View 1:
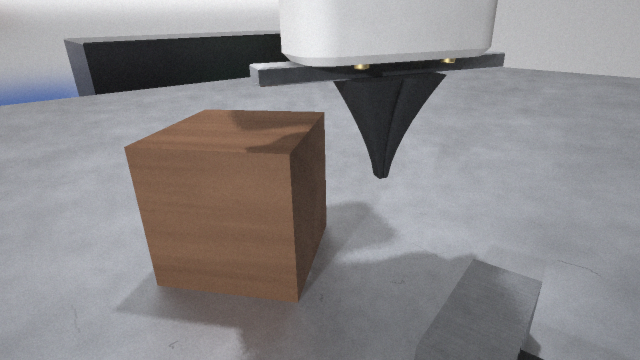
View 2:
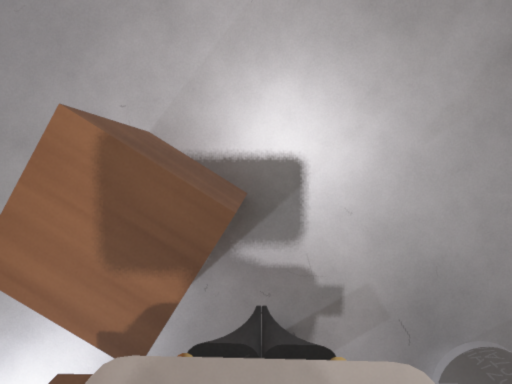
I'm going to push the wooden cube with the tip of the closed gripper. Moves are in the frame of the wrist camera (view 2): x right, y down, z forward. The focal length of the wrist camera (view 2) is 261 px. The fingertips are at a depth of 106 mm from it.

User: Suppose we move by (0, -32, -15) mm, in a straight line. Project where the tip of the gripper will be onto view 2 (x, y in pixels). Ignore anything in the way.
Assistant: (263, 239)

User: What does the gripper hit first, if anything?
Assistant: Nothing
